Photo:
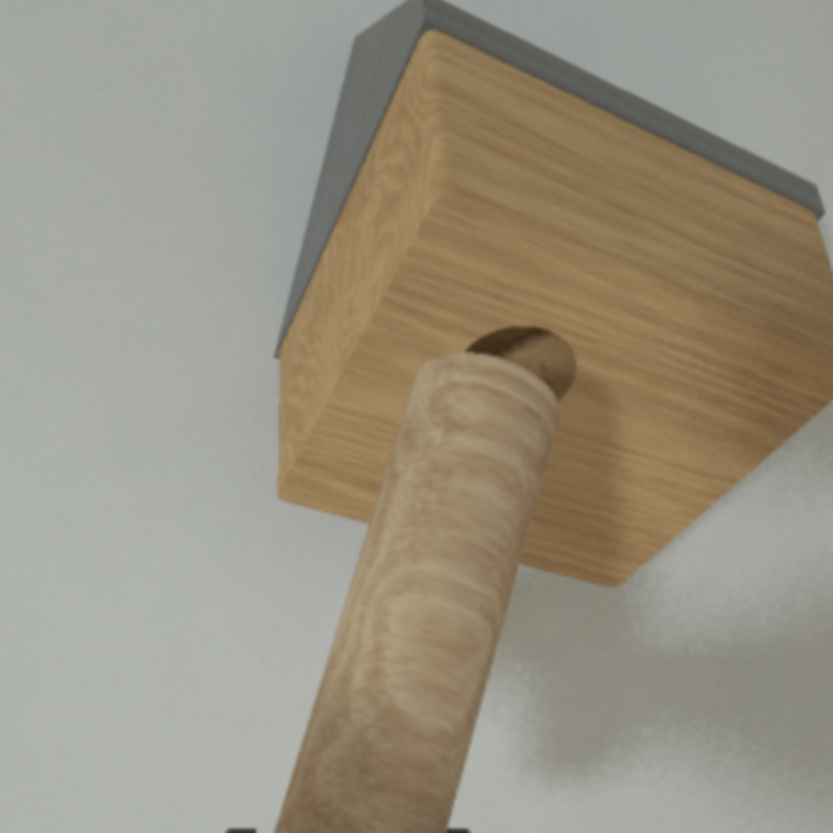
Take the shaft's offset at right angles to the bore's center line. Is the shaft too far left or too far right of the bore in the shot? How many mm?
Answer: Left, 5.5 mm
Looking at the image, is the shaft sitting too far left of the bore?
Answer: Yes
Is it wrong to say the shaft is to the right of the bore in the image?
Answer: Yes
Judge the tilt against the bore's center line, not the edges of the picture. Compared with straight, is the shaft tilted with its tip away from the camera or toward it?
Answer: It's tilted with its tip toward the camera.
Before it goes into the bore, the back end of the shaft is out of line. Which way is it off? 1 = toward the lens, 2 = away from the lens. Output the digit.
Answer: 2
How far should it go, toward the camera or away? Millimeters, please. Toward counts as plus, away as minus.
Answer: -26.4 mm
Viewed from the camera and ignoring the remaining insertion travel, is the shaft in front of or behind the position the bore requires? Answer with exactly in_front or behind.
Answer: in_front
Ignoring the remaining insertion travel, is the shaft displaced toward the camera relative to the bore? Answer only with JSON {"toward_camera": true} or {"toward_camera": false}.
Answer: {"toward_camera": true}
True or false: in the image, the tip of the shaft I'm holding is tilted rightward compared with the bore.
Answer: True
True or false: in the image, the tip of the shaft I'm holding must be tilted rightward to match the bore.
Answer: False
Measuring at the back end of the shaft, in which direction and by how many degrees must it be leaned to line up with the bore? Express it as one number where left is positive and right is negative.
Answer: -19°
